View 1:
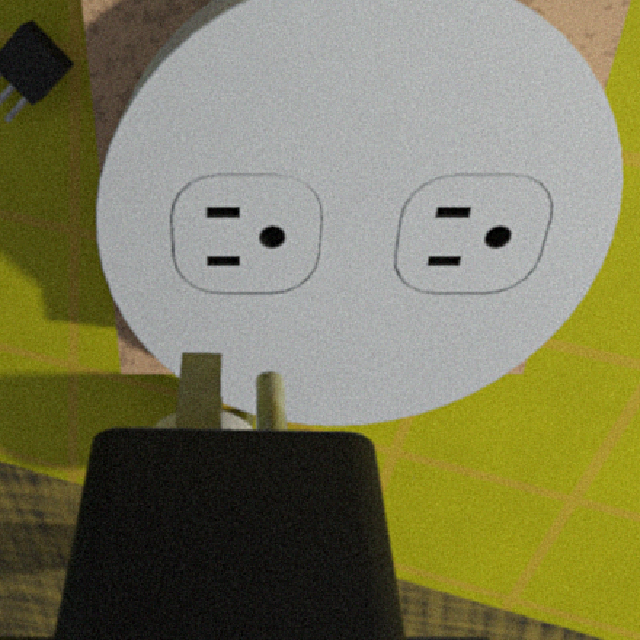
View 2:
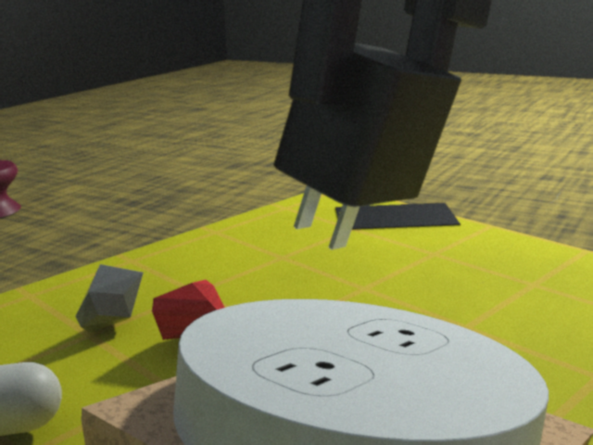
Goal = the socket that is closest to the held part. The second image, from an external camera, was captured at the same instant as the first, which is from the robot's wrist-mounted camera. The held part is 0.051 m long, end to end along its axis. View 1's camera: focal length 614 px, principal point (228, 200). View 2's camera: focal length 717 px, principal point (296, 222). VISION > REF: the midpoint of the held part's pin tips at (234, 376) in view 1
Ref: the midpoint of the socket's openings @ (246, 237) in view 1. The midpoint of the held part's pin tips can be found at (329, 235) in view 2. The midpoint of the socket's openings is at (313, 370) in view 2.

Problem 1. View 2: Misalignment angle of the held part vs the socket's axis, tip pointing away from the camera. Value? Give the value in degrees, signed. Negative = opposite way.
+9
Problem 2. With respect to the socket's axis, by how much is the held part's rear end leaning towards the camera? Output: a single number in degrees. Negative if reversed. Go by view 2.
+9
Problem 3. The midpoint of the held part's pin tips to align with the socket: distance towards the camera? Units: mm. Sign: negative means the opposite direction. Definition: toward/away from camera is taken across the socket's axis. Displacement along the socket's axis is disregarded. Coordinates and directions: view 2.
-3.6
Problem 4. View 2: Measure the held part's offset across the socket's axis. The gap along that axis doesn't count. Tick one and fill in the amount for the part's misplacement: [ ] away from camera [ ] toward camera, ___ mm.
Toward camera, 3.6 mm
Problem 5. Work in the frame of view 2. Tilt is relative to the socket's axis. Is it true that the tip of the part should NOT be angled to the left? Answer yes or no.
yes
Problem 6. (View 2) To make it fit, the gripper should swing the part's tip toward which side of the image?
Right
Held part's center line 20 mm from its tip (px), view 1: (232, 501)
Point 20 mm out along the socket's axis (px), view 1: (248, 290)
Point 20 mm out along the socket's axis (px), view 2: (321, 305)
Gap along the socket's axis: 41.4 mm
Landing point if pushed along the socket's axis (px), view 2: (313, 374)
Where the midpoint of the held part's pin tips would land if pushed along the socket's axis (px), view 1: (232, 245)
